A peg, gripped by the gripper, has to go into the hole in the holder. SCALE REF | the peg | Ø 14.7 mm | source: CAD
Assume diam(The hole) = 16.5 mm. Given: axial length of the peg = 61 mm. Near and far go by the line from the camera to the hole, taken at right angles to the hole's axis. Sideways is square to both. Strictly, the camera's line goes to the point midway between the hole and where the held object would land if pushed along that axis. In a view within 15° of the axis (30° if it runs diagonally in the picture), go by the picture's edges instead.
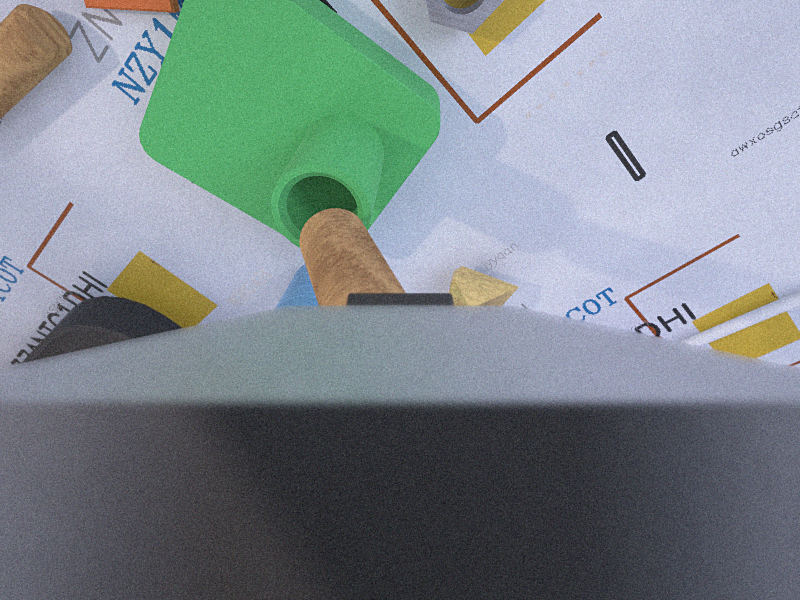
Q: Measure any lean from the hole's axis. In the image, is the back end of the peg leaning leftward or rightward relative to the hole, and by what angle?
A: Rightward, 17°
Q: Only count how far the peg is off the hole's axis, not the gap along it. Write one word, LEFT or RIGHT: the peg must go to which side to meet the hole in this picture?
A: LEFT
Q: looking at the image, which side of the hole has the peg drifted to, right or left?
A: right
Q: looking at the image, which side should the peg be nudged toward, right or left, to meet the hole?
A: left
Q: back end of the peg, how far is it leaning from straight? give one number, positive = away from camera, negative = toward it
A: -13°
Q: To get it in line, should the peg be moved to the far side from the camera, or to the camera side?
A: To the camera side, 1 mm.
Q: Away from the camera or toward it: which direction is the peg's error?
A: Away from the camera.
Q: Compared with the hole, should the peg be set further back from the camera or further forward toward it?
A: Further forward
